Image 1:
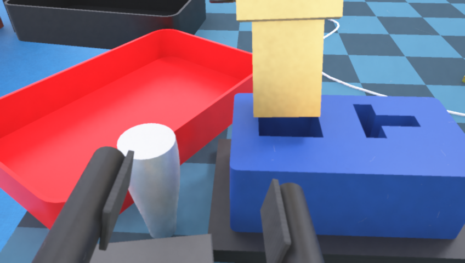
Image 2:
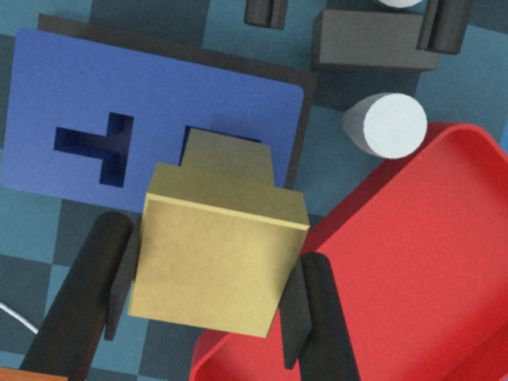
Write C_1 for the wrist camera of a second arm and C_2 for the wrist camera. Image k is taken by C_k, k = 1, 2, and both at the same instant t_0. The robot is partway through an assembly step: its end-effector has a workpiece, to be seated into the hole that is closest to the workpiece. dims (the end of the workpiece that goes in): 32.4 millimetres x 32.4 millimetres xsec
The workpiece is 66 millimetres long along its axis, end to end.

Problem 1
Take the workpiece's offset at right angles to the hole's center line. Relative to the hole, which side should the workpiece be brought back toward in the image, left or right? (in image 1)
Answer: Right
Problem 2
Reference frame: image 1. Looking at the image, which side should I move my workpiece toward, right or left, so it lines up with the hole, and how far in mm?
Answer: Right, 2.5 mm
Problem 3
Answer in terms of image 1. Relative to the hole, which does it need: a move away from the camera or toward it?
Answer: away
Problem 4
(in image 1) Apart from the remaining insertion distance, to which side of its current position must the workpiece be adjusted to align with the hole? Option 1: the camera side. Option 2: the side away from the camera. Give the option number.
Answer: 2
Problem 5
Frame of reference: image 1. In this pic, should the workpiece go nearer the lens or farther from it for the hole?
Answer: Farther
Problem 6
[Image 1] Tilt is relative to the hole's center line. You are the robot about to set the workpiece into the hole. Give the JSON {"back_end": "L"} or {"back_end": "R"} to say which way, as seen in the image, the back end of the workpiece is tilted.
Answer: {"back_end": "L"}
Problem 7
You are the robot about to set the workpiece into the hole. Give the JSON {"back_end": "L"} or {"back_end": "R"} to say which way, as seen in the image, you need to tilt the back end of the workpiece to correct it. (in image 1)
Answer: {"back_end": "R"}
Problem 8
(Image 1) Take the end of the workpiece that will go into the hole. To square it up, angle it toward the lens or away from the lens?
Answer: Away from the lens
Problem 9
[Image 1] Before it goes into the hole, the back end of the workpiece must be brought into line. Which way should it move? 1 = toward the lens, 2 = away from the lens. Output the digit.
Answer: 1
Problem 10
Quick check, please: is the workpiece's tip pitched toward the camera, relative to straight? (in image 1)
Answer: Yes
